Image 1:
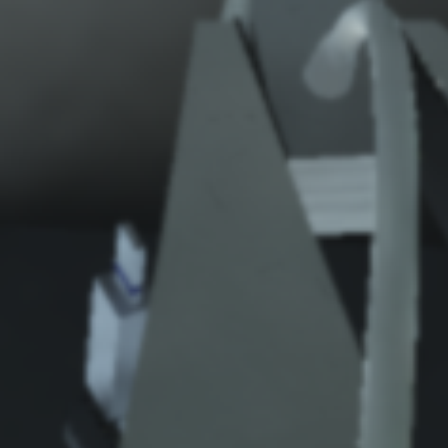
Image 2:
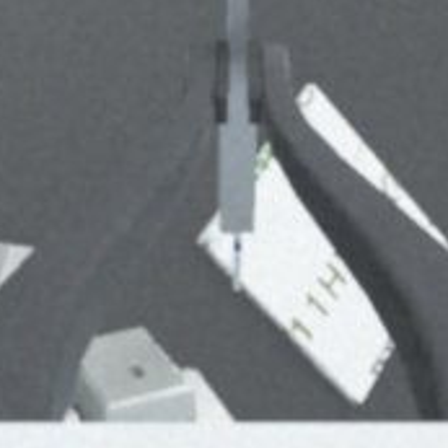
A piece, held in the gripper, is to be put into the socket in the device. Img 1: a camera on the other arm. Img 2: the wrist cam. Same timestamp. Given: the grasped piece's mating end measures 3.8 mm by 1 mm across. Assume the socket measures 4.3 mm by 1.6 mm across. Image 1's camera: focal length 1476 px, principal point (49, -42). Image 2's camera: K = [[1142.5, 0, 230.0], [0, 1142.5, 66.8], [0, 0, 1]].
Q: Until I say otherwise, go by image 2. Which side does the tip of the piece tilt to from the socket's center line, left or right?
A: left
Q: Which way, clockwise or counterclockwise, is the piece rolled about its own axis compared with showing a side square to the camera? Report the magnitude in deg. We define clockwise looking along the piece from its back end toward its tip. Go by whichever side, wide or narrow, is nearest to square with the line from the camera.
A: Can't tell exactly from this view: probably between 24° clockwise and 22° counterclockwise. I'd look again from closer, or from another side.
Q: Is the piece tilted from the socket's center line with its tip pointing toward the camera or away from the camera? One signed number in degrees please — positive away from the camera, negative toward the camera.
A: 10
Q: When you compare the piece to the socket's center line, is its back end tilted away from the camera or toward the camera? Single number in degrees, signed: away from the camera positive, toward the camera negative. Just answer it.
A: -10
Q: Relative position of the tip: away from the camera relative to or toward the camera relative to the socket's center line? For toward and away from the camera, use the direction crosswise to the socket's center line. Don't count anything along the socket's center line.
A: away
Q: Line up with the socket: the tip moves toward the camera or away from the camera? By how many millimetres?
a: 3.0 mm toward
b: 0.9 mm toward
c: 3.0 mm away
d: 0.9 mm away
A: a
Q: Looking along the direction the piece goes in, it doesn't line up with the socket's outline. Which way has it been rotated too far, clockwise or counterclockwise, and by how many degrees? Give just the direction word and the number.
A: clockwise 20
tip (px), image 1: (132, 237)
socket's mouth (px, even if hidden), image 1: (294, 161)
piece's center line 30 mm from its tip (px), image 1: (116, 388)
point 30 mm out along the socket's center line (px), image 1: (246, 285)
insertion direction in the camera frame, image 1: [0.05, -0.59, -0.81]
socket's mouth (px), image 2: (136, 370)
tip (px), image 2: (236, 283)
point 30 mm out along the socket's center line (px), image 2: (120, 169)
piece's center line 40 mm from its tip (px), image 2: (237, 22)
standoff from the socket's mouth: 10.8 mm
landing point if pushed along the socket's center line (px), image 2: (241, 352)
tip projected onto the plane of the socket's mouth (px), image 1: (143, 188)
